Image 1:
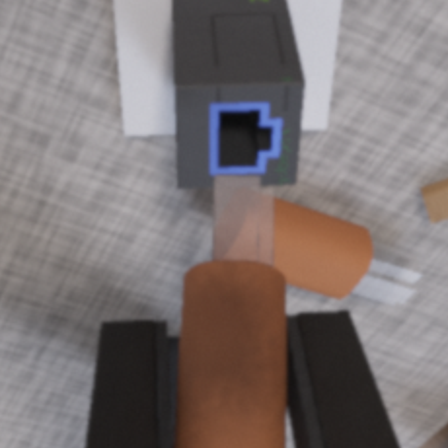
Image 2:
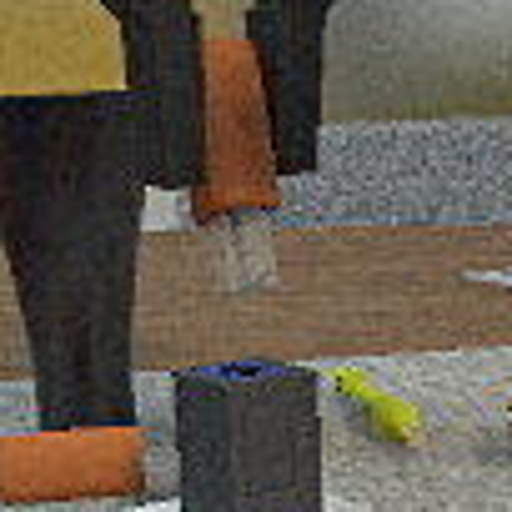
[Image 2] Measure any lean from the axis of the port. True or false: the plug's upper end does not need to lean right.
false

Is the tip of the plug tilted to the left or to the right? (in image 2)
The tip is tilted to the right.

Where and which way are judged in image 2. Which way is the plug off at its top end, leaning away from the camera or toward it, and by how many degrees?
Away from the camera, 19°

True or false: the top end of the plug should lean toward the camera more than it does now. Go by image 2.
True

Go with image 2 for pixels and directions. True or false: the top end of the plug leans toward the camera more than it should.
False

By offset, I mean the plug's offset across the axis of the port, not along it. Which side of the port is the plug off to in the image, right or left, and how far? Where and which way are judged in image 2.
Right, 1.7 mm
